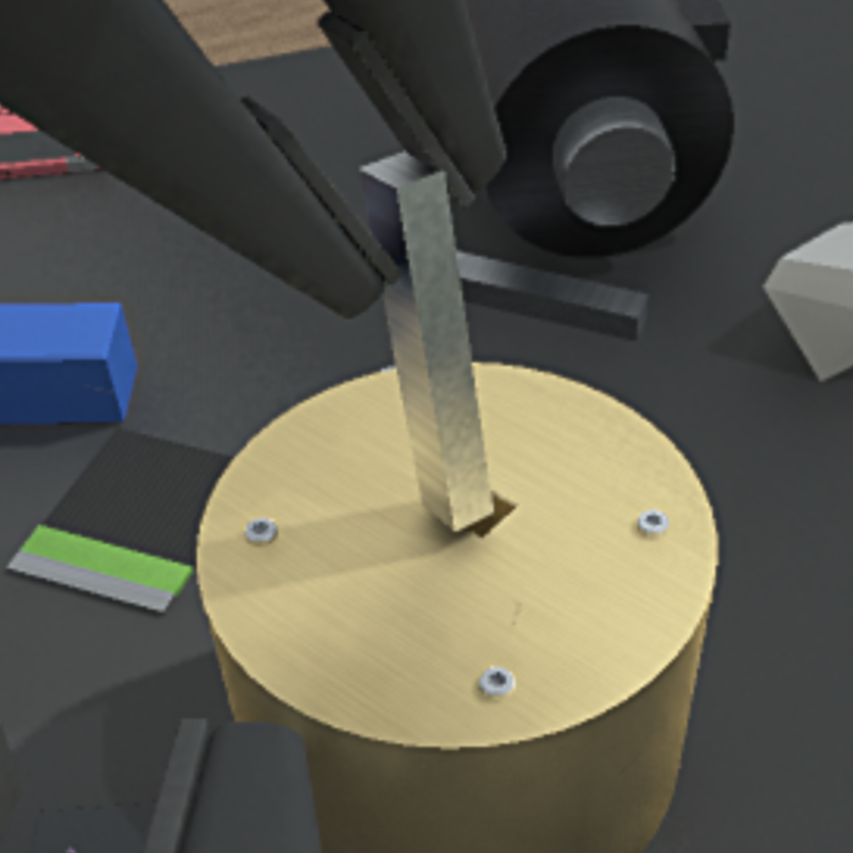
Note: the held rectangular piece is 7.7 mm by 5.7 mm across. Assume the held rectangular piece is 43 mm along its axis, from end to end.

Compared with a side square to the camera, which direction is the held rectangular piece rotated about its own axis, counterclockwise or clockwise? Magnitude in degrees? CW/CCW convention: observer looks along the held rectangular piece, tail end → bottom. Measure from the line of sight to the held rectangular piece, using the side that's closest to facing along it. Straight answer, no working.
Counterclockwise, 28°
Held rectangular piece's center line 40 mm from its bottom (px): (406, 201)
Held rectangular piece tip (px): (457, 508)
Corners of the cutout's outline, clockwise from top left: (427, 504), (461, 474), (515, 505), (481, 536)
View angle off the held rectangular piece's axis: 54°
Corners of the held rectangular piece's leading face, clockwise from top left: (421, 504), (459, 485), (493, 512), (455, 531)
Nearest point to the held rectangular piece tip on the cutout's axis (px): (471, 494)
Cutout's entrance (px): (471, 505)

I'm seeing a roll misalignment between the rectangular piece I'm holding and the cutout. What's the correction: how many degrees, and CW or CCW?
17° CCW

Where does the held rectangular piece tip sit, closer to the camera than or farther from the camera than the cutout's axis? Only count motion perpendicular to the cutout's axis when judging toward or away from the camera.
Closer

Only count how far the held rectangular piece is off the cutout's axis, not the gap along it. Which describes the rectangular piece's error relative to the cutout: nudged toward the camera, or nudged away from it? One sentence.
It's nudged toward the camera.
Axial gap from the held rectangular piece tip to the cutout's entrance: 1.8 mm
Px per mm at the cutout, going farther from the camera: 5.7
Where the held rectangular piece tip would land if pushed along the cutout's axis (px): (457, 518)
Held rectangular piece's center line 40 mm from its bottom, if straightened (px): (447, 233)
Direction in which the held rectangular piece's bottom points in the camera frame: [0.11, 0.77, 0.63]
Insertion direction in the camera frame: [0.00, 0.65, 0.76]

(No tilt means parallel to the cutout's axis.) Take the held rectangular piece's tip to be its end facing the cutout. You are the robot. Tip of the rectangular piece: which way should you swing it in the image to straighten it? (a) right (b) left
b

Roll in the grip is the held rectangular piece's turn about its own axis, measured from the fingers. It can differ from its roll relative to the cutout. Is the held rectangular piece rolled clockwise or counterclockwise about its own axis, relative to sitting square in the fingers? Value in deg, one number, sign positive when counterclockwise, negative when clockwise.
2

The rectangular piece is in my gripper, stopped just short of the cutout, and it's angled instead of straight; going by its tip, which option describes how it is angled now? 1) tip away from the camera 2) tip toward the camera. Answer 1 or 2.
2
